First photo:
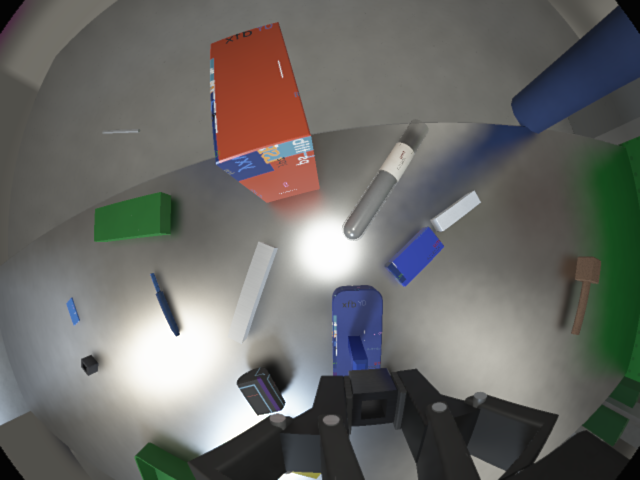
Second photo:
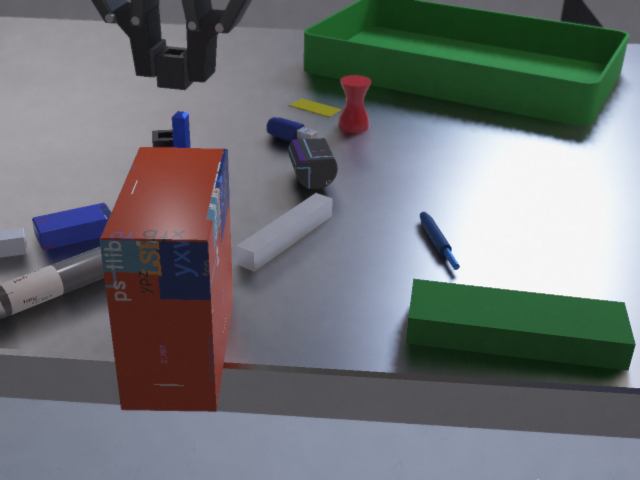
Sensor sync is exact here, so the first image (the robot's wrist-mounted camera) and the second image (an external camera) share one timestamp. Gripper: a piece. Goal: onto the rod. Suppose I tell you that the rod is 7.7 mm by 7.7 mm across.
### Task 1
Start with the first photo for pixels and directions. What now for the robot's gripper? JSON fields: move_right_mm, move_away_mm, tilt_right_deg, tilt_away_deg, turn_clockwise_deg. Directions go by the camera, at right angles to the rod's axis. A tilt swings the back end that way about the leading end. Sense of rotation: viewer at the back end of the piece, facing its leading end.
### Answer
{"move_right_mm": -0.9, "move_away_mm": 0.1, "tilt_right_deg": 0, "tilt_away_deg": 0, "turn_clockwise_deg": 0}
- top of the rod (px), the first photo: (360, 367)
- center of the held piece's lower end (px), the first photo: (367, 384)
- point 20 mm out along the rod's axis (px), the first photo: (366, 388)
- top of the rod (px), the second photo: (180, 112)
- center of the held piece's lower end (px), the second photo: (176, 83)
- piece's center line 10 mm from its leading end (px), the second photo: (175, 66)
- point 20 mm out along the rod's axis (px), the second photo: (177, 79)
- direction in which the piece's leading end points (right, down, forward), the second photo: [-0.02, 0.86, 0.51]
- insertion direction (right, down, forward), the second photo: [-0.02, 0.86, 0.51]
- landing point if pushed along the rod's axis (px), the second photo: (178, 112)
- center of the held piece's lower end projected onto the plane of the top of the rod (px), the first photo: (362, 367)
